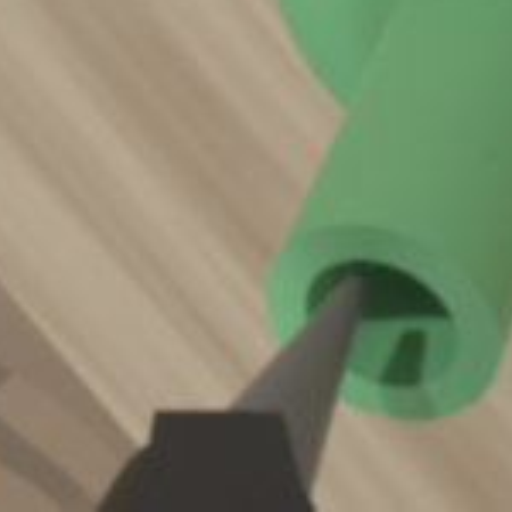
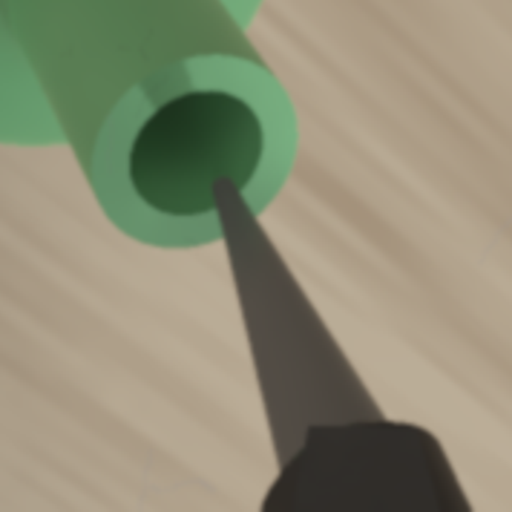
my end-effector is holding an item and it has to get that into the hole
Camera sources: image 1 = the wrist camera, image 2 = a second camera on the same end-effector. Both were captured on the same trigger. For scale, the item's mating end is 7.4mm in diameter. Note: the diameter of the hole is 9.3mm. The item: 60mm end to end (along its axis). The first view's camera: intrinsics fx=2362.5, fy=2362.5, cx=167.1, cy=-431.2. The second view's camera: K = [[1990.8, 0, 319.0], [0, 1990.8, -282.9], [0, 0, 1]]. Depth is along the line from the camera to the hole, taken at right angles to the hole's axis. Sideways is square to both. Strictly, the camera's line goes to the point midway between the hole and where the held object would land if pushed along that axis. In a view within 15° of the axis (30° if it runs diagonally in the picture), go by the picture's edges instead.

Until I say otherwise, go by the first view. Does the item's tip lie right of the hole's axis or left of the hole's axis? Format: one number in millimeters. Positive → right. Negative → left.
-2
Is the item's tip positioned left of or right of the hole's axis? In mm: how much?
left, 2 mm
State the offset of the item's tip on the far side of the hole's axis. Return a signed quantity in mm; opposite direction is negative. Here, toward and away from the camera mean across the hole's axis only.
-2
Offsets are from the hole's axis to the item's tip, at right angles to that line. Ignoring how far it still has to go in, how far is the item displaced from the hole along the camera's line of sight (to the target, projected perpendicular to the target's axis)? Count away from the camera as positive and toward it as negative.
-2 mm
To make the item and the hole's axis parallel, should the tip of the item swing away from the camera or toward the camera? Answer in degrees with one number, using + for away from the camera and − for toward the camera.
-12.4
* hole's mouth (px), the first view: [380, 324]
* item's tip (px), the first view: [354, 287]
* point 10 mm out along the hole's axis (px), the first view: [329, 448]
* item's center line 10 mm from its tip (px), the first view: [305, 377]
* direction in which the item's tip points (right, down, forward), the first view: [0.33, -0.20, 0.92]
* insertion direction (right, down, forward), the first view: [0.35, -0.41, 0.84]
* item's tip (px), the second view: [222, 184]
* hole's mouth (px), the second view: [196, 153]
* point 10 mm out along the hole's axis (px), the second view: [245, 234]
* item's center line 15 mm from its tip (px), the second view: [295, 356]
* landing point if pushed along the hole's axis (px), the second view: [220, 182]
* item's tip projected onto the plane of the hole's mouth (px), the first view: [355, 283]
